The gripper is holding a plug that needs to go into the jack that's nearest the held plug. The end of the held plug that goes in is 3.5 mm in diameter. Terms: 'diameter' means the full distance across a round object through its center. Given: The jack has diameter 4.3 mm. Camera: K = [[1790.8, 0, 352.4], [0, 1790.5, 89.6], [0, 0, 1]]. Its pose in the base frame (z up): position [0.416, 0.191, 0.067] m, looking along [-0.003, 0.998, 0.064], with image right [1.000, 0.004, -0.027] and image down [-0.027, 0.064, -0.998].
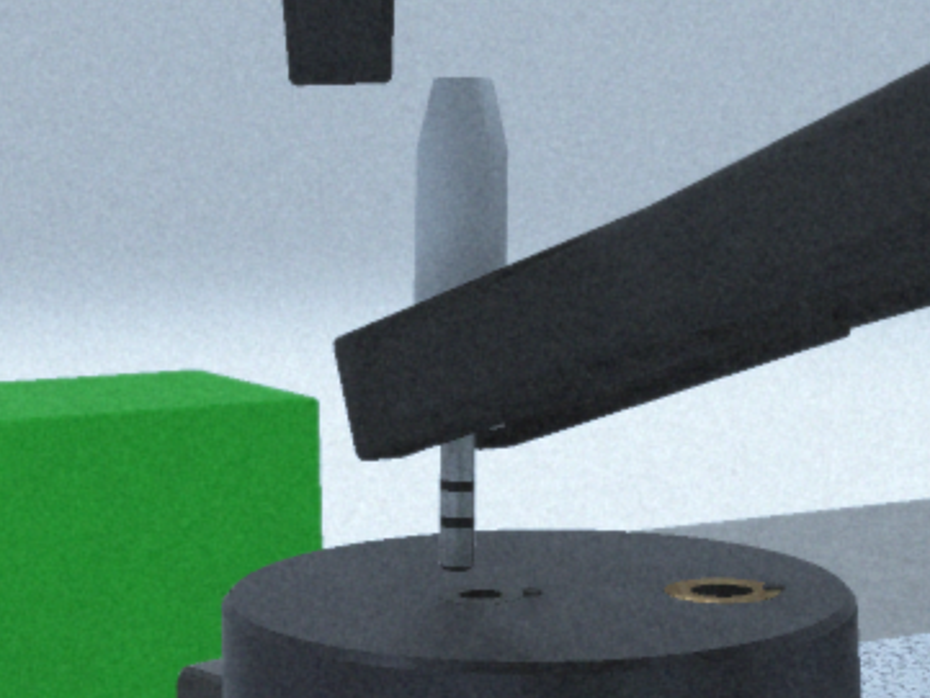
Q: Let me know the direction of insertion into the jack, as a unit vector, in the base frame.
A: [0.00, 0.00, -1.00]

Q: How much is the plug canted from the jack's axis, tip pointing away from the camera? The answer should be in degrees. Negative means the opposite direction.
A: -1

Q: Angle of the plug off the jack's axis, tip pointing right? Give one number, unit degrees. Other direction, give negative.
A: -3

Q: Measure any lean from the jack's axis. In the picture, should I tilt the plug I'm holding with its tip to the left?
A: No

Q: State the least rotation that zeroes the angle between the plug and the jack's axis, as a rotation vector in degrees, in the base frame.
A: [1, -3, 0]

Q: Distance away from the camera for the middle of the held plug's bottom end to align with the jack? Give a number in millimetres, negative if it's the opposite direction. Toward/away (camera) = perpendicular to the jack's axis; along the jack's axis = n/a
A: -3

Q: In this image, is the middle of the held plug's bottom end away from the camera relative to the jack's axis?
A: yes

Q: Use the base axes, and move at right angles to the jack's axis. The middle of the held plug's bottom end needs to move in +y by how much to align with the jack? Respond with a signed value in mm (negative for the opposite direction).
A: -3

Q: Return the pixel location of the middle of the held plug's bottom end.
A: [456, 569]

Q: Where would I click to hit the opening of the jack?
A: [480, 594]

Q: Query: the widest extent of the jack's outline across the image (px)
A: 44 px

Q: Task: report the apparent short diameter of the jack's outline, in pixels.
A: 10 px

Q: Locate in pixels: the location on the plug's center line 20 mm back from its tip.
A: [459, 363]

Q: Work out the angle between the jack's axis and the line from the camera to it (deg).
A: 78°

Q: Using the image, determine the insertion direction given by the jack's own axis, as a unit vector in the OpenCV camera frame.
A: [0.03, 1.00, -0.06]

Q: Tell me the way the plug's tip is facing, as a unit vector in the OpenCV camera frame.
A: [-0.02, 1.00, -0.09]

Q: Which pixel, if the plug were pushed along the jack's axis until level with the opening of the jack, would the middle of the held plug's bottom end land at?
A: [457, 589]

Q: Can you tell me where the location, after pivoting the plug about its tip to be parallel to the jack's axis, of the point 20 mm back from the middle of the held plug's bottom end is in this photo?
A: [450, 363]

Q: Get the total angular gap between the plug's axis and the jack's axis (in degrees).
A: 3°
